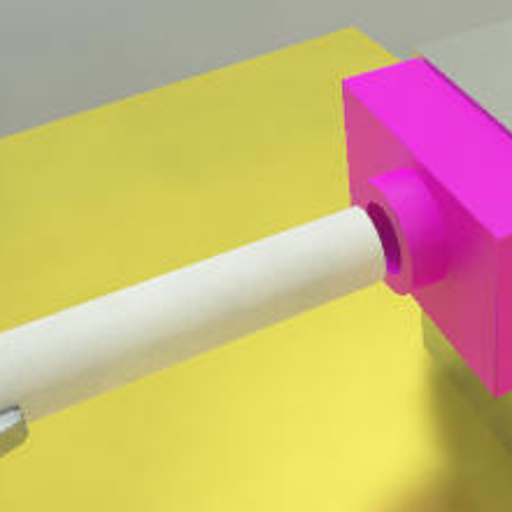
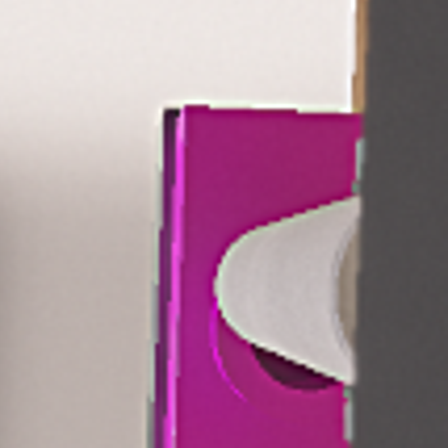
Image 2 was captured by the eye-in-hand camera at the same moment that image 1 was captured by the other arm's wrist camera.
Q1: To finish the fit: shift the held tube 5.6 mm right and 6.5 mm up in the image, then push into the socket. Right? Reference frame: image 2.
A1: Not yet. That move goes the wrong way. Move the held tube 5.6 mm right and 6.5 mm down in the image. Then guide it straight in.
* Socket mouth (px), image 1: [383, 238]
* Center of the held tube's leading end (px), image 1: [367, 244]
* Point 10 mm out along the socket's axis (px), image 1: [343, 253]
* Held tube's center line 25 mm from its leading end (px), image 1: [258, 285]
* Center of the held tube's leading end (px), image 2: [277, 286]
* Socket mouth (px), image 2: [309, 330]
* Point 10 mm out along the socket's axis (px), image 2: [319, 332]
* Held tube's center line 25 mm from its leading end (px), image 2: [301, 287]
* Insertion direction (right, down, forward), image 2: [-0.09, -0.02, 1.00]
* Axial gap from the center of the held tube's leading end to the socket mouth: 6.8 mm
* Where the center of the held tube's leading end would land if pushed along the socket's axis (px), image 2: [271, 286]
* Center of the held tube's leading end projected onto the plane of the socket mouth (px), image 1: [395, 233]
